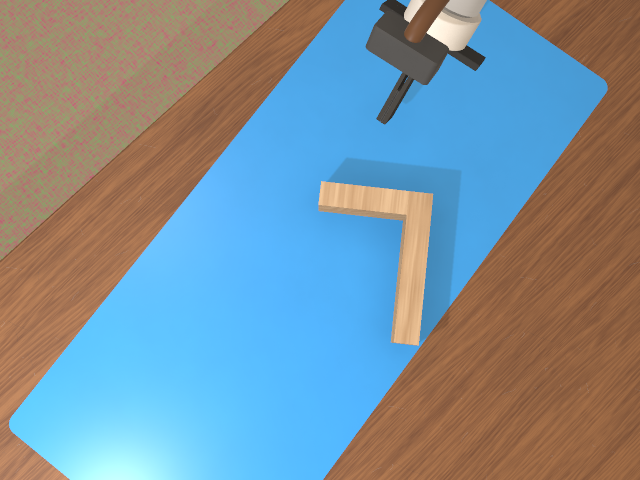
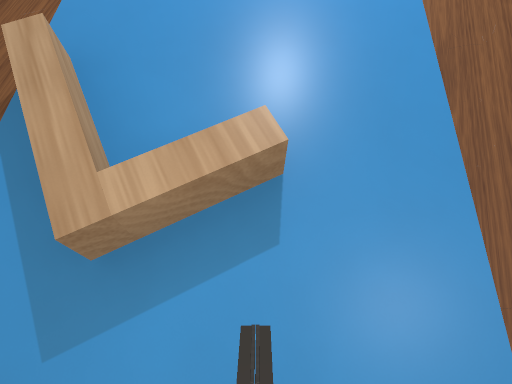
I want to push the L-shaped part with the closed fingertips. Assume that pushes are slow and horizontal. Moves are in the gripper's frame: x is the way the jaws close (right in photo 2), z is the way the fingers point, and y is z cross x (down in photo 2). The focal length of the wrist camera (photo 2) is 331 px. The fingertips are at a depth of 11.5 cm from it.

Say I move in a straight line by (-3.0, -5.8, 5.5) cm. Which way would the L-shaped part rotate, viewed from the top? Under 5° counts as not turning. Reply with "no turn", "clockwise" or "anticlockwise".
anticlockwise

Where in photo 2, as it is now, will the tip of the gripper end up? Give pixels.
(192, 151)
